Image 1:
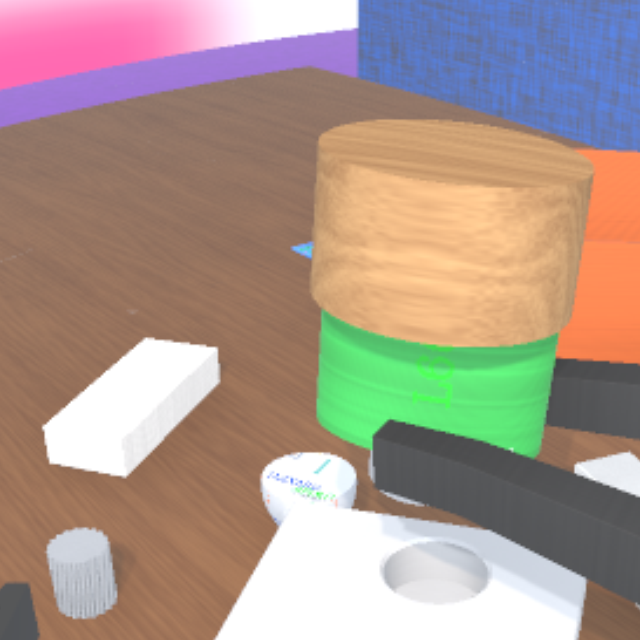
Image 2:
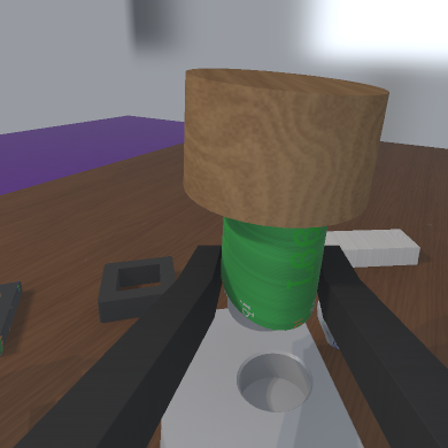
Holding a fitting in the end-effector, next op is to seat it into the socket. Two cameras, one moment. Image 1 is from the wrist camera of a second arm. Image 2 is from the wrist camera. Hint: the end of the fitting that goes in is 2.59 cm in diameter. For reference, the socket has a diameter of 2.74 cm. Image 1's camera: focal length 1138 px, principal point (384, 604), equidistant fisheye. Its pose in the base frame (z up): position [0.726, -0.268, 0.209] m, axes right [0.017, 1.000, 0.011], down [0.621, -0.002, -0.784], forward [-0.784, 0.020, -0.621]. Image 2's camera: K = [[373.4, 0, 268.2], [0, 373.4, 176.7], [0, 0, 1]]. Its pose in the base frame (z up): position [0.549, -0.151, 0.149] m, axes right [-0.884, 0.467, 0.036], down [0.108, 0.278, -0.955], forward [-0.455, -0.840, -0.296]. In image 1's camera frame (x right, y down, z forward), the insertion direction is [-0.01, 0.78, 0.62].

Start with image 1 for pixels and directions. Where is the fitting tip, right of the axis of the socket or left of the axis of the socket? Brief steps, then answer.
Tip at (422, 478), socket at (436, 569)
Gap along the axis ≈ 29.9 mm
Pushed straight in, it lands at (418, 578)
Its miss has a component of 17.2 px left
Scale that way ≈ 3.89 px/mm
Offset = 17.2 / 3.89 = 4.4 mm
Answer: left
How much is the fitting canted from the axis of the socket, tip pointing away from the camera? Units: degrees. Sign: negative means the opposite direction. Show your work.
Tip at (422, 478)
50 mm back along its center line: (442, 284)
If it were straight, that would be at (428, 286)
The difference has a component of 3.0 px away from the camera
At about 1.71 px/mm, that's 3.0 / 1.71 = 1.8 mm
Its top leans asin(1.8 / 50) = 2° that way, so its tip points towards the camera
Answer: -2
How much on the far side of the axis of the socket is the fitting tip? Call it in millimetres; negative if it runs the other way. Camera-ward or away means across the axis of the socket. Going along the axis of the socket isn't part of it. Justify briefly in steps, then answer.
Image 1: tip at (422, 478), socket at (436, 569)
Image 2: tip at (262, 307), socket at (274, 378)
Let g be the gap along the axis, d the offset away from image 1's camera, and s the offset to the right in image 1
s ≈ -4.4 mm
In image 1 it looks 21.5 mm out along the axis: 0.8 g + 0.59 d + 0.01 s = 21.5
In image 2 it looks -5.7 mm across the axis (right is positive): 0.89 d + 0.45 s = -5.7
Solving: g = 30.0 mm, d = -4.2 mm
Answer: -4.2
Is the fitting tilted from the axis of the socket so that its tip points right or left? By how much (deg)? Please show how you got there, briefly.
Tip at (422, 478)
50 mm back along its center line: (442, 284)
If it were straight, that would be at (428, 286)
The difference has a component of 14.2 px right
At about 4.57 px/mm, that's 14.2 / 4.57 = 3.1 mm
Its top leans asin(3.1 / 50) = 4° that way, so its tip points left
Answer: left, 4°
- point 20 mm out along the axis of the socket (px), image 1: (439, 504)
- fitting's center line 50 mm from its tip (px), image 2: (276, 178)
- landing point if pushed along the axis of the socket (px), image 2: (260, 372)
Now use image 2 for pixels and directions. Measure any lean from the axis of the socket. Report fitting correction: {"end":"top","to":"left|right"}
{"end":"top","to":"left"}
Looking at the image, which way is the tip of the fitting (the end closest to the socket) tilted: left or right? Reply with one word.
left
